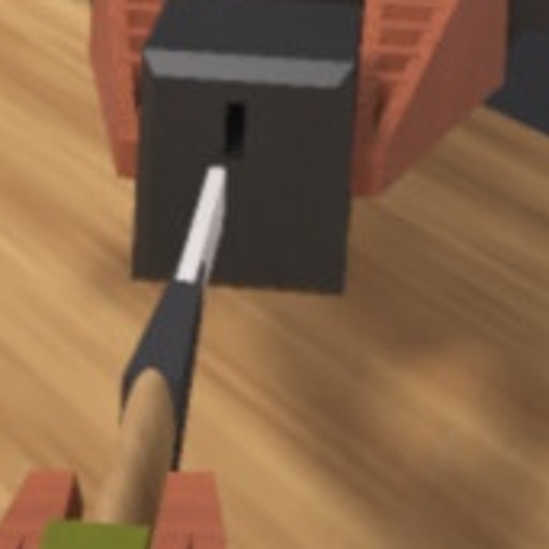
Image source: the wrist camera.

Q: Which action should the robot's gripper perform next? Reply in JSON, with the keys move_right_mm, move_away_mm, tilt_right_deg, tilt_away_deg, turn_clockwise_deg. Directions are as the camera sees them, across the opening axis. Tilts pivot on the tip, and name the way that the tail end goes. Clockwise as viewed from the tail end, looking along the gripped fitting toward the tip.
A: {"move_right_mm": 0.0, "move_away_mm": 0.0, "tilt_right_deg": 0, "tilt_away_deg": 0, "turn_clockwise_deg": 0}
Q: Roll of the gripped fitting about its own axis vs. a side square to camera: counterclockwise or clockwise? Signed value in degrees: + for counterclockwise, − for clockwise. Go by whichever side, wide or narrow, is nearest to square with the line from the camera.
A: 13
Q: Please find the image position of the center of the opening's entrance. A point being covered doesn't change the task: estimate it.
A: (234, 130)
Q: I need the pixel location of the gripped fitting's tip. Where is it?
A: (216, 194)
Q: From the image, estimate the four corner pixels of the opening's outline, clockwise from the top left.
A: (226, 101), (246, 103), (243, 160), (223, 158)
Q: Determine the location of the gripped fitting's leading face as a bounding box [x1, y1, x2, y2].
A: [207, 167, 225, 222]
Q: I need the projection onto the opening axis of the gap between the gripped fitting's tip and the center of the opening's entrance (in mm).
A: 11.4 mm
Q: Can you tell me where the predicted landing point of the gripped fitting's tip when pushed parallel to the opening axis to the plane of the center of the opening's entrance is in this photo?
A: (234, 130)
